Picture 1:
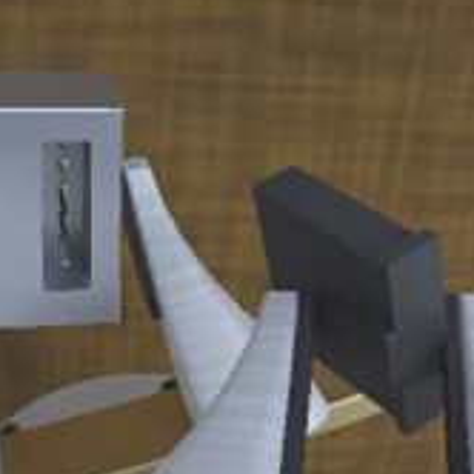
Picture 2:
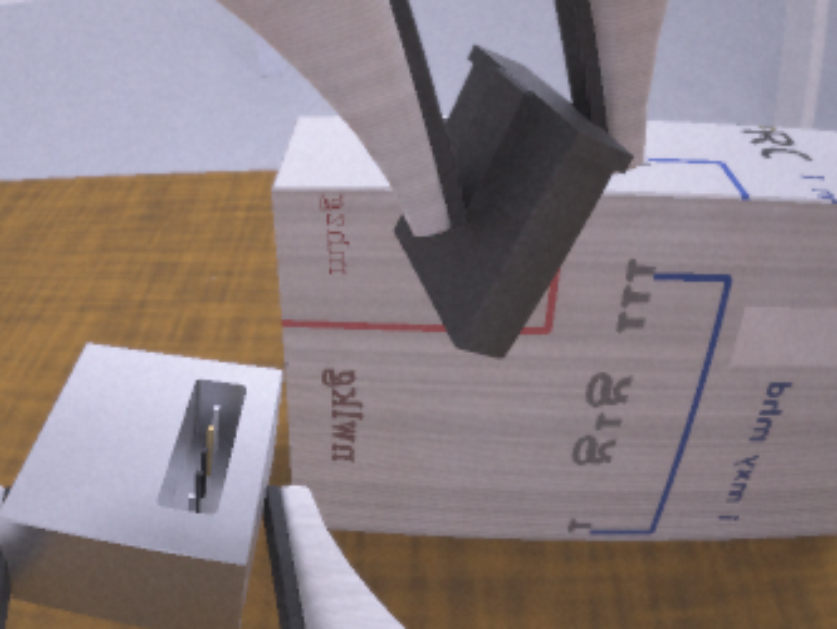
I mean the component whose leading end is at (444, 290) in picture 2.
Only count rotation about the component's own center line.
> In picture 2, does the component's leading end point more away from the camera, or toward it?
away

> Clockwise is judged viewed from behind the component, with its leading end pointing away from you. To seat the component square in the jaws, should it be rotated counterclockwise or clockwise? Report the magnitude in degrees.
9° clockwise
